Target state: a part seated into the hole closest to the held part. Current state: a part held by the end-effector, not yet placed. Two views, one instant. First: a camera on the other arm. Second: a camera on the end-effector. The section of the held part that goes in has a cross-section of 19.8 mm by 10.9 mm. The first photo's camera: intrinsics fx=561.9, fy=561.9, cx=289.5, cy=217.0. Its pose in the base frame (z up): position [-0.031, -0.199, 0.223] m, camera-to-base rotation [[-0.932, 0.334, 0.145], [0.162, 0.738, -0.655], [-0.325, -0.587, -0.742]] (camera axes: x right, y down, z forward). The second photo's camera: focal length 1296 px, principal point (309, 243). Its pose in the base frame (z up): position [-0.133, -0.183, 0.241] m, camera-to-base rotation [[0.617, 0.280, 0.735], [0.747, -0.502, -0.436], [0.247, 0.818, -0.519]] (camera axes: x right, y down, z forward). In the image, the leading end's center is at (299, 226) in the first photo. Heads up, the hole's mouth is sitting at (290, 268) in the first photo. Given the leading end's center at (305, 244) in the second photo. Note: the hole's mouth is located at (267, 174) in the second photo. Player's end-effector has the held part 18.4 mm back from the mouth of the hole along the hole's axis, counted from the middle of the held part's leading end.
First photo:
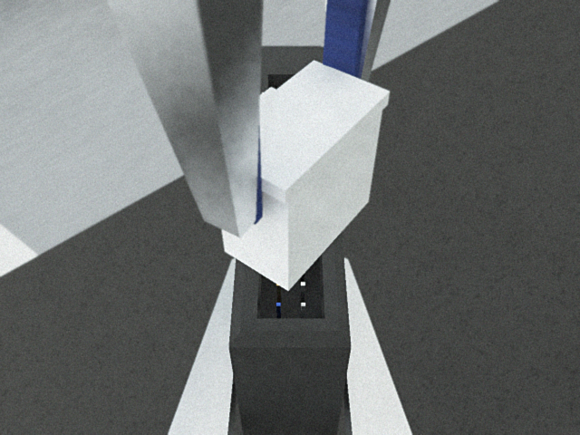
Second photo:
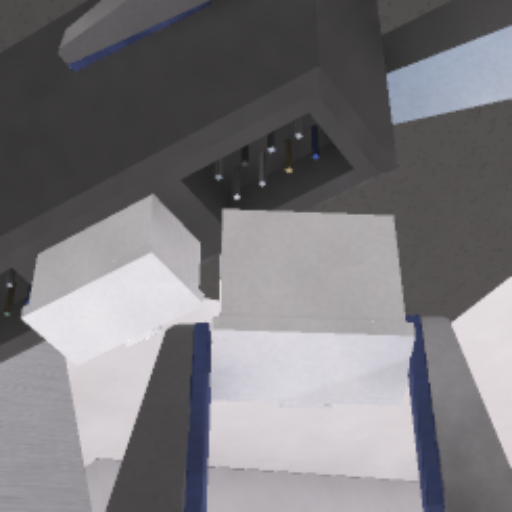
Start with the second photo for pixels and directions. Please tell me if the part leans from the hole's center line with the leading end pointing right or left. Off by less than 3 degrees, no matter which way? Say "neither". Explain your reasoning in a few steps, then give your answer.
Leading end at (305, 244)
10 mm back along its center line: (307, 304)
If it were straight, that would be at (307, 304)
The difference has a component of 0.0 px right
At about 8.85 px/mm, that's 0.0 / 8.85 = 0.0 mm
Its rear end leans asin(0.0 / 10) = 0° that way
Final answer: neither
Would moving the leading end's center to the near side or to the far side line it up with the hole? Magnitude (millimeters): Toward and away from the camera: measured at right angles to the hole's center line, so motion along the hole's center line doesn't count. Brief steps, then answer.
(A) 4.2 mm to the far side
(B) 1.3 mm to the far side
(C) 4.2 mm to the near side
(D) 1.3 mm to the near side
The second photo: leading end at (305, 244), hole at (267, 174)
The first photo: leading end at (299, 226), hole at (290, 268)
Let g be the gap along the axis, d the offset away from the second photo's camera, and s the offset to the right in the second photo
s ≈ 4.5 mm
In the second photo it looks 8.4 mm out along the axis: 0.64 g + 0.77 d - 0.02 s = 8.4
In the first photo it looks 1.2 mm across the axis (right is positive): -0.85 d - 0.53 s = 1.2
Solving: g = 18.3 mm, d = -4.2 mm
Final answer: A
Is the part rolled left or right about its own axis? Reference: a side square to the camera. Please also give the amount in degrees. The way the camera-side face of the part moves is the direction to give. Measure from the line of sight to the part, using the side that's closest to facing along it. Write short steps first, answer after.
Across its leading end, its midline runs from (221, 241) to (387, 248)
Square to the camera, that would run from (221, 248) to (388, 241)
So it's rolled about 6° right
Final answer: right, 6 degrees
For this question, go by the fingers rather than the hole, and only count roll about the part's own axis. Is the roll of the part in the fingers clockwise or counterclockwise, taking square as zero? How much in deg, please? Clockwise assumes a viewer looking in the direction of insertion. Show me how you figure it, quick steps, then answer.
Across its leading end, its midline runs from (221, 241) to (387, 248)
Square in the fingers, that would run from (221, 248) to (388, 241)
So it's rolled about 6° clockwise
Final answer: clockwise, 6 degrees
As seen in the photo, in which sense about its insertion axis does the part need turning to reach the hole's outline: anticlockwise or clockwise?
anticlockwise
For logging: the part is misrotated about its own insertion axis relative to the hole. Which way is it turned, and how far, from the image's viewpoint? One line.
clockwise 37 degrees
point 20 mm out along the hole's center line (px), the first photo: (291, 188)
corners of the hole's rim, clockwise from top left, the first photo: (261, 225), (320, 225), (324, 318), (256, 318)
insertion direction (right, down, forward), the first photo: [0.00, 0.66, 0.75]
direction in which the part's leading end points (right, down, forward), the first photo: [0.00, 0.66, 0.75]
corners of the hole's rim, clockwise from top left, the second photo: (180, 179), (308, 112), (354, 168), (228, 231)
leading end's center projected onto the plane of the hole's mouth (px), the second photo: (301, 148)
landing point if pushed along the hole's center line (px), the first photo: (298, 298)
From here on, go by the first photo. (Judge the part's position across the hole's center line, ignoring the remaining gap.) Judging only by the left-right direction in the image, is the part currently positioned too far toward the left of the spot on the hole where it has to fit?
No
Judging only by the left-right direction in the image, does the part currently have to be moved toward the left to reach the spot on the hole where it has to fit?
Yes
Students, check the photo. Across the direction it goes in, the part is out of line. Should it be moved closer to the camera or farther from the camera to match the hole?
Farther
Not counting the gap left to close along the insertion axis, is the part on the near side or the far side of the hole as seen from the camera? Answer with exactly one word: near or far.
near
